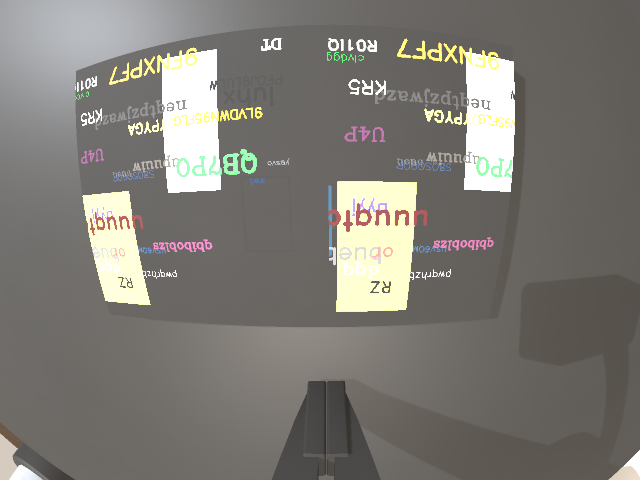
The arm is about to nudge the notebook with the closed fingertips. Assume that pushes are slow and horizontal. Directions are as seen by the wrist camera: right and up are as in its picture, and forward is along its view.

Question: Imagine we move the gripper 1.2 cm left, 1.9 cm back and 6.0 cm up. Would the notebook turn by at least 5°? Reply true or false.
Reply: false
